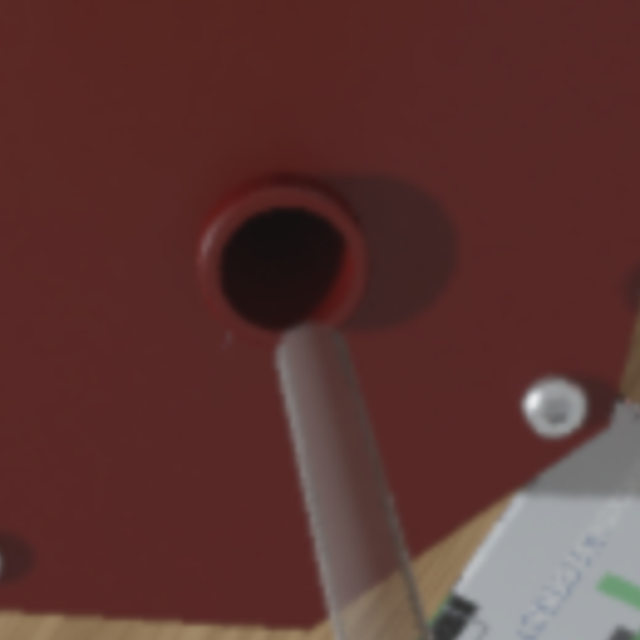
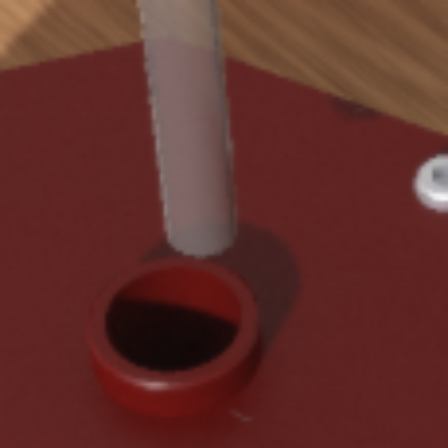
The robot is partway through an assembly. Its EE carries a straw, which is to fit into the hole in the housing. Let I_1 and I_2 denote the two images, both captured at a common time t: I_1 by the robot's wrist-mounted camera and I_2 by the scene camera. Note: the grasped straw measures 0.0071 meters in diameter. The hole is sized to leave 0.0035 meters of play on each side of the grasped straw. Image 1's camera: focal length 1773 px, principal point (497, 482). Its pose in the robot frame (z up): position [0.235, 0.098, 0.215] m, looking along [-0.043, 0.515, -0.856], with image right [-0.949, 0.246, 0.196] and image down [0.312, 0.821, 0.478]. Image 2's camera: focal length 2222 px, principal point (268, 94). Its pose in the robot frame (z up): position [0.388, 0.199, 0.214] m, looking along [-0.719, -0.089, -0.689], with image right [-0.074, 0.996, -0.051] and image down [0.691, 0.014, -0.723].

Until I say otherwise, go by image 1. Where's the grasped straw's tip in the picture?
(313, 355)
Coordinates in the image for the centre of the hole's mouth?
(286, 270)
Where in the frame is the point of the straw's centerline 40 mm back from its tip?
(365, 567)
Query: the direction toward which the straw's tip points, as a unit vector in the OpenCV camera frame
[-0.19, -0.48, 0.86]
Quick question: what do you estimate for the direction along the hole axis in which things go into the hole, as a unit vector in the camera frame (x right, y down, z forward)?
[-0.20, -0.48, 0.86]
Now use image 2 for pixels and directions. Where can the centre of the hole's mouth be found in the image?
(173, 318)
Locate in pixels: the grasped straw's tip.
(202, 229)
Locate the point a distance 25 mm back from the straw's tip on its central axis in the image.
(182, 43)
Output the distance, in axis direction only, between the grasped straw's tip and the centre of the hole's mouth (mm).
13.3 mm
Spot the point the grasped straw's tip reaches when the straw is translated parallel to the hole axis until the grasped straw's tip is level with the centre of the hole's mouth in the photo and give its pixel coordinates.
(211, 317)
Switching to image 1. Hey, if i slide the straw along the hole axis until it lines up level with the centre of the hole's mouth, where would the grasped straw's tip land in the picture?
(299, 302)
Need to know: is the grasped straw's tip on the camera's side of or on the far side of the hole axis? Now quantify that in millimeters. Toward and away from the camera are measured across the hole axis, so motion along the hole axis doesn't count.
far side, 3.9 mm
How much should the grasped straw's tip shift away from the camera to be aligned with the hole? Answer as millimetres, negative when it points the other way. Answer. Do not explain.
-3.9
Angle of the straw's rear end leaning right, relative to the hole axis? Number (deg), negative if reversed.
0
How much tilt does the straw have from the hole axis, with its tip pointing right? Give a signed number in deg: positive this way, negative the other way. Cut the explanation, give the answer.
0
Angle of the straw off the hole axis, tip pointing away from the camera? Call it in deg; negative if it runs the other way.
0
